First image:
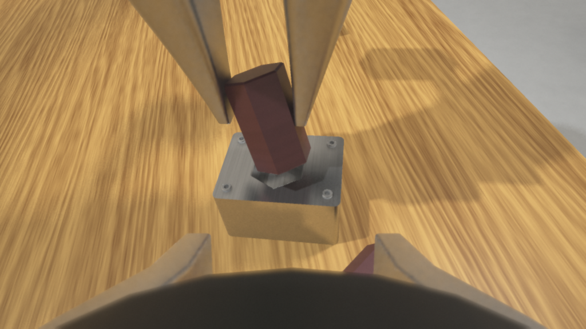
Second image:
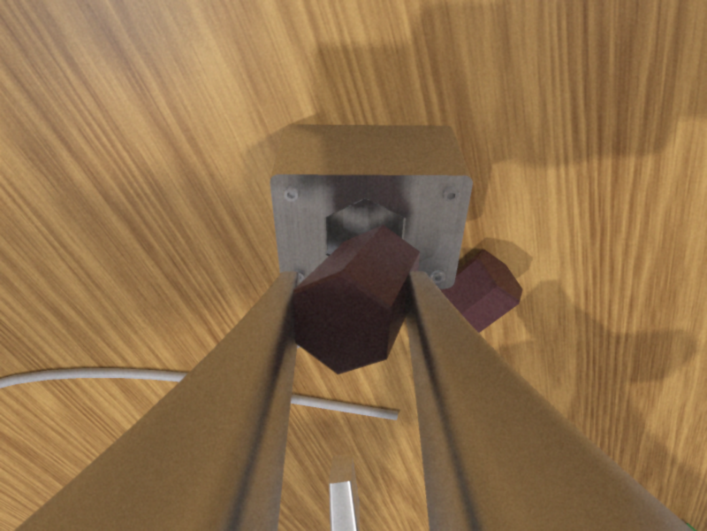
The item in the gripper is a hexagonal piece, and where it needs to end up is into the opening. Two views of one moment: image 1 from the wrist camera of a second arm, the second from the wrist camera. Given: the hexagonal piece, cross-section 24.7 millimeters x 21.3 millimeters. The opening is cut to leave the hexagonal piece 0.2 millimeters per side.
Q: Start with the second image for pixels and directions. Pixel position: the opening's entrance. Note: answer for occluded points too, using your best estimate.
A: (364, 237)
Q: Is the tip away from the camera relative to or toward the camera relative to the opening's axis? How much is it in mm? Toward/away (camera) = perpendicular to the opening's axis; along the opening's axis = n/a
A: 4.5 mm away
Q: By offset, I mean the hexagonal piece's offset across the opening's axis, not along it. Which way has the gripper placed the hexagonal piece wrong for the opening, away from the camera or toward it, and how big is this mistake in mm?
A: Away from the camera, 4.5 mm.
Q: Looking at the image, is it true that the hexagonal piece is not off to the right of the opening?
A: No
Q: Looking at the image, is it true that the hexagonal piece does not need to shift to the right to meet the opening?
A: Yes
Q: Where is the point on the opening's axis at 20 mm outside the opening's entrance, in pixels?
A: (365, 283)
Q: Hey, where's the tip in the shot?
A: (380, 266)
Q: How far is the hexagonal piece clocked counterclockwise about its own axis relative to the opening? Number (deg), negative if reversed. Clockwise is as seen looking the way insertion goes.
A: 1
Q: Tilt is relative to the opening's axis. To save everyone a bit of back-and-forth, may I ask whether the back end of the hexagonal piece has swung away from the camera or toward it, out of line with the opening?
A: Toward
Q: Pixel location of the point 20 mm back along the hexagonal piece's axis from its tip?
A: (361, 293)
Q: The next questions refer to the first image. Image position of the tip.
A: (285, 160)
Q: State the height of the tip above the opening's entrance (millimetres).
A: 8.2
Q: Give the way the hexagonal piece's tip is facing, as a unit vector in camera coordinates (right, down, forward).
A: [0.30, 0.85, 0.43]
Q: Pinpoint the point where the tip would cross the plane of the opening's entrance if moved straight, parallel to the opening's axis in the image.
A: (286, 173)
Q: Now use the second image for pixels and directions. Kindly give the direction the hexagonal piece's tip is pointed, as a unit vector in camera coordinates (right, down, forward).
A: [0.28, -0.32, 0.90]
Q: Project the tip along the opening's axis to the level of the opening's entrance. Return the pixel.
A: (379, 248)
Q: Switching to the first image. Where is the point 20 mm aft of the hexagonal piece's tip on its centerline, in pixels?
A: (269, 117)
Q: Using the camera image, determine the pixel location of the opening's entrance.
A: (278, 165)
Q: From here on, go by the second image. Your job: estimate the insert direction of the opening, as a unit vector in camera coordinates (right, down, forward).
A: [0.00, -0.64, 0.77]
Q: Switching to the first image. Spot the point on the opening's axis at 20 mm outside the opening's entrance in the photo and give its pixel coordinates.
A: (273, 133)
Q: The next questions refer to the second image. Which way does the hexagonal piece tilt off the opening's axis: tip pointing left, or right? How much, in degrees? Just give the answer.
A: 15° right
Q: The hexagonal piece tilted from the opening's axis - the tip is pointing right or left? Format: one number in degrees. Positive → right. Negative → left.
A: 15
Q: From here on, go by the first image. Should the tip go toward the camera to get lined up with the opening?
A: no
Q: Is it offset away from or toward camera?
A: Toward
